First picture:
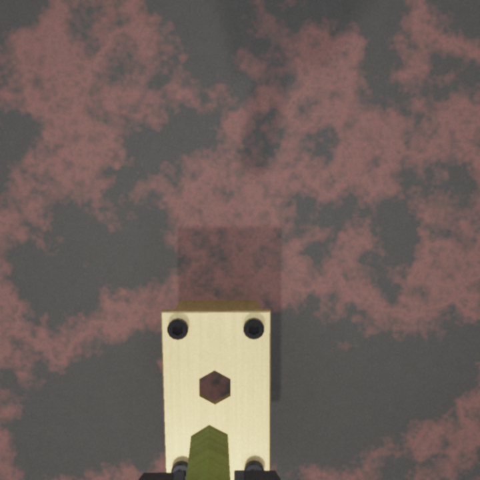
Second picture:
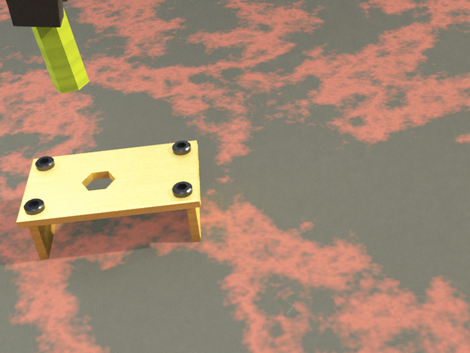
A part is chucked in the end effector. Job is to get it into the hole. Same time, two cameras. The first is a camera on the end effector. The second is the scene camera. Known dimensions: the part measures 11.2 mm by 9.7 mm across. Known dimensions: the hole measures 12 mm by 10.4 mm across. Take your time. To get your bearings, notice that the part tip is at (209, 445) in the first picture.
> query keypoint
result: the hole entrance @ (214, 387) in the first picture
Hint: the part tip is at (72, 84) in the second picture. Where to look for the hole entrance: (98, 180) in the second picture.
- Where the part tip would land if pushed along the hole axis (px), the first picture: (216, 386)
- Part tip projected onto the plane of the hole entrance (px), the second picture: (97, 179)
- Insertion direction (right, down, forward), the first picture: [0.00, -0.15, 0.99]

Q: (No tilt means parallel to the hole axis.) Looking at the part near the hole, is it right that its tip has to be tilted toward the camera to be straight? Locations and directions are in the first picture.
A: Yes
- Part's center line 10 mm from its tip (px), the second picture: (61, 56)
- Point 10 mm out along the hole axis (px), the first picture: (213, 400)

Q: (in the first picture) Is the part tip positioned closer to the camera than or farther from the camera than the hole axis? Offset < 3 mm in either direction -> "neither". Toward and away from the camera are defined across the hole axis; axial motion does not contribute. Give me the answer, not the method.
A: neither

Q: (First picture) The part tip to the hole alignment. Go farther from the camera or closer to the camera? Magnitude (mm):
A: 1 mm farther
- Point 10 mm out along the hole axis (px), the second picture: (92, 157)
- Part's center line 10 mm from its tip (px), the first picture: (209, 462)
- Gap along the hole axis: 38 mm

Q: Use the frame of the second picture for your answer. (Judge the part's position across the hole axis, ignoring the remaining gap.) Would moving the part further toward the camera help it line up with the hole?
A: Yes

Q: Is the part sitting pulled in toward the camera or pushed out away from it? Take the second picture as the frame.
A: Pushed out away from the camera, 1 mm.
